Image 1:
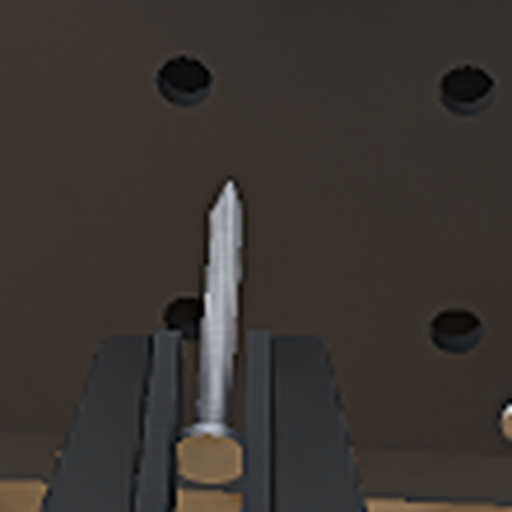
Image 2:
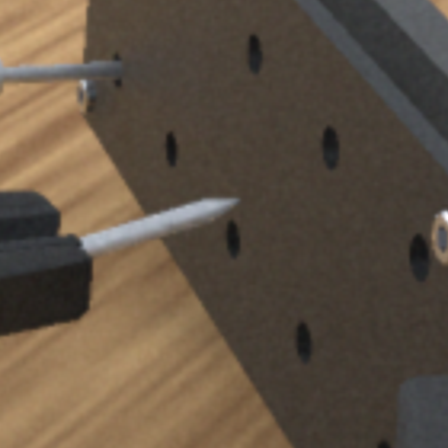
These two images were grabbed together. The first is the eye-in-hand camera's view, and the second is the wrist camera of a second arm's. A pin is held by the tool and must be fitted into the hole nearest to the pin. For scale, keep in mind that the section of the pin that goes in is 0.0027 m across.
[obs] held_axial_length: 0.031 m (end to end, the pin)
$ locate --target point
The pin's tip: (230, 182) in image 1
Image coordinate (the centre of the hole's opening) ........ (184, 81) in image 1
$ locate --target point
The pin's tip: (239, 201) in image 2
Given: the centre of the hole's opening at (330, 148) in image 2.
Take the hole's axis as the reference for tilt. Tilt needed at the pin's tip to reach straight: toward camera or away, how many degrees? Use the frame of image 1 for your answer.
Away, 12°
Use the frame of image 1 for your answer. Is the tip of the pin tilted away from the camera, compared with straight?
No
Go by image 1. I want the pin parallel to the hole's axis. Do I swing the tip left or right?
Right
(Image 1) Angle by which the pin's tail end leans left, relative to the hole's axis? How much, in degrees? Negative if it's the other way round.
-5
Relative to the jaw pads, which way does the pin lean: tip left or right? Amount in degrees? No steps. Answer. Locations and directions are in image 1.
2° right
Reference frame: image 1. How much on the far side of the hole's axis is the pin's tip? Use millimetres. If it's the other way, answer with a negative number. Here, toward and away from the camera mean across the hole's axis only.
1.9
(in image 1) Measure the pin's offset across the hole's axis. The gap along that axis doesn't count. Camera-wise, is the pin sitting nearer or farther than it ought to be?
farther
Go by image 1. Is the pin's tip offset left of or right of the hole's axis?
Right
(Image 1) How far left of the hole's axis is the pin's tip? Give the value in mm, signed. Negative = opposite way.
-6.5
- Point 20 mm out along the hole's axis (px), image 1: (155, 184)
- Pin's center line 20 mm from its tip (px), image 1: (217, 352)
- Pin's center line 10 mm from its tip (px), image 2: (161, 224)
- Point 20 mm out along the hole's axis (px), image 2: (176, 157)
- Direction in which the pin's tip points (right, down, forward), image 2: [0.92, -0.30, 0.25]
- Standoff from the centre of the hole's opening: 13.6 mm
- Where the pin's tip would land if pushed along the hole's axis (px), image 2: (344, 193)
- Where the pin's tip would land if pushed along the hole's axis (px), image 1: (244, 113)
